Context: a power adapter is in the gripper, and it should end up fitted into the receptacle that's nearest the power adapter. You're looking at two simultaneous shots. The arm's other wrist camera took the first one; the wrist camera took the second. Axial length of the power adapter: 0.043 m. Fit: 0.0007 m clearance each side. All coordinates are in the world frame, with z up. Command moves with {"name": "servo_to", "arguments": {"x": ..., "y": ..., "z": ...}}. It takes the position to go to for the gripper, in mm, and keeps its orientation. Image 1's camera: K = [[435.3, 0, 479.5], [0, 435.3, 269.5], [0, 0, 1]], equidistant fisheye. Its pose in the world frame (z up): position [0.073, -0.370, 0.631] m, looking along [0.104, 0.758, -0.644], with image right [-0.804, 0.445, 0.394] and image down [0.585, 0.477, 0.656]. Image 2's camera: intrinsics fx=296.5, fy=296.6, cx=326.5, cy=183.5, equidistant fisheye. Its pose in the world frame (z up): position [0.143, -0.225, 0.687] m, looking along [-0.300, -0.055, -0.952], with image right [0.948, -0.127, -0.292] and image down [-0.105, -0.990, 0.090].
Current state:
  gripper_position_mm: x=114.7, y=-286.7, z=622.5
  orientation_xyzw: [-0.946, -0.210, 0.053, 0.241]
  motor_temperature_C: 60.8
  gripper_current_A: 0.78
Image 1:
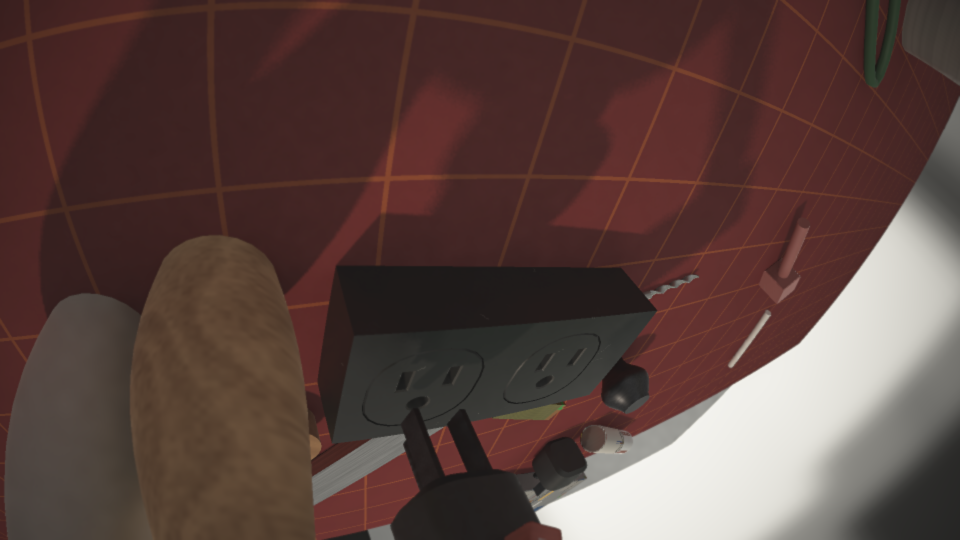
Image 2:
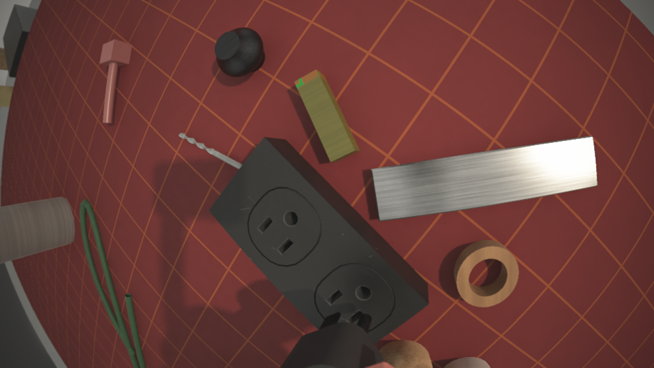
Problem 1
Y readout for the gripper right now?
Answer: -286.7 mm
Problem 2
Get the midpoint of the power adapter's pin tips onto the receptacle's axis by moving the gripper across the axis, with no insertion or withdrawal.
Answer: {"name": "servo_to", "arguments": {"x": 112.9, "y": -282.4, "z": 622.5}}
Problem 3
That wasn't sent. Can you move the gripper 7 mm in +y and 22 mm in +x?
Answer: {"name": "servo_to", "arguments": {"x": 136.7, "y": -279.7, "z": 622.5}}
